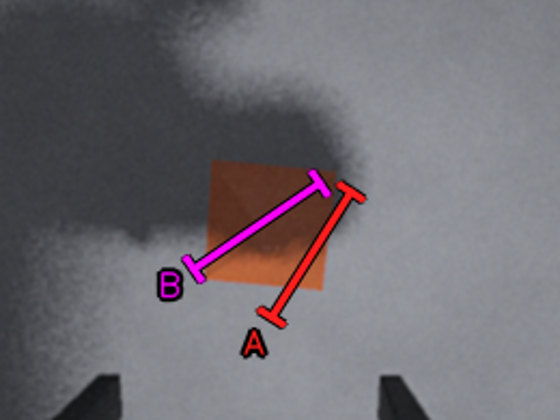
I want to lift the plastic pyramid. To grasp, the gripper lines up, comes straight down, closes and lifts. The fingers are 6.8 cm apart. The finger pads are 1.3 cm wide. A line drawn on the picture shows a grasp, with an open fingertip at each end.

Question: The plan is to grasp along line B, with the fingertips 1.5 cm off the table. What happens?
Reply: It slips out of the fingers as they lift.
